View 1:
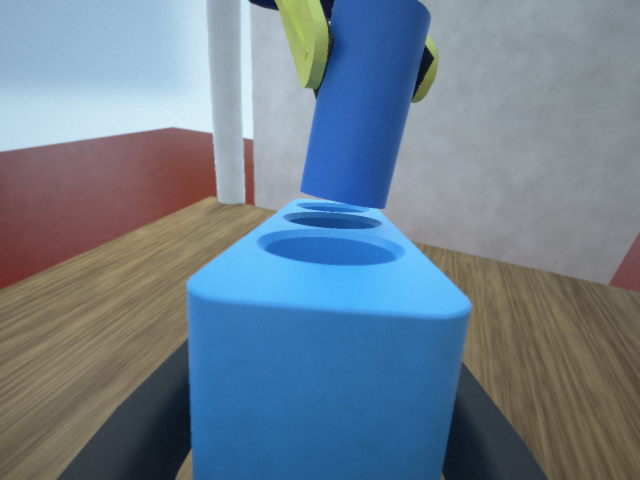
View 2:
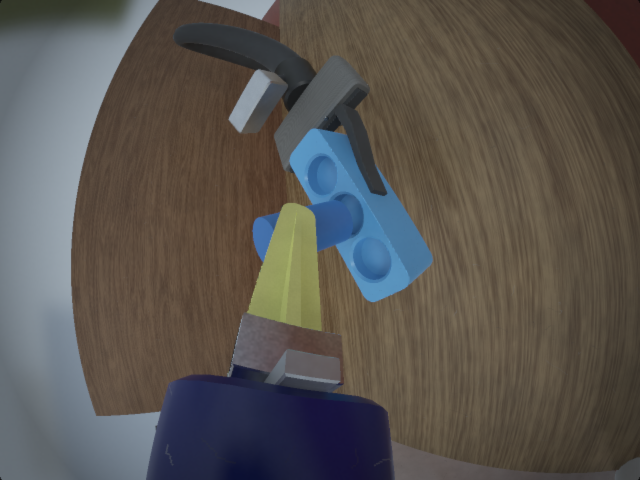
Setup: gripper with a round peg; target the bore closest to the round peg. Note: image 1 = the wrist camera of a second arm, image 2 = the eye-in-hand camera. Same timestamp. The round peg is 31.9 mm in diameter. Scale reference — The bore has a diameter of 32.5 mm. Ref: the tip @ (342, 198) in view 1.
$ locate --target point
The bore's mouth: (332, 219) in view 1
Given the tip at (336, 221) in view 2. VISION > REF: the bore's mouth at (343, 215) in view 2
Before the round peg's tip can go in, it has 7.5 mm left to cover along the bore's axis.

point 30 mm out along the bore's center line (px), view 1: (338, 134)
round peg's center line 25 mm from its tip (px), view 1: (357, 128)
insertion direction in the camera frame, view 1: [-0.06, 0.97, 0.22]
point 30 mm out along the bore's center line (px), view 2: (316, 220)
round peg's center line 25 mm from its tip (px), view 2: (310, 229)
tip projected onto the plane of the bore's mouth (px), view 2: (342, 219)
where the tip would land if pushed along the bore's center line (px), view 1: (340, 219)
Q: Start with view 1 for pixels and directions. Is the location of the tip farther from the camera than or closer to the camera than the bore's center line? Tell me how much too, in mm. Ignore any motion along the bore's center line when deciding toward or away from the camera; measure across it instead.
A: 2 mm farther
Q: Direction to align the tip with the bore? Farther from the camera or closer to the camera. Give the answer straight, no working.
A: closer
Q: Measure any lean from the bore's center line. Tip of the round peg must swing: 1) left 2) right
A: 2
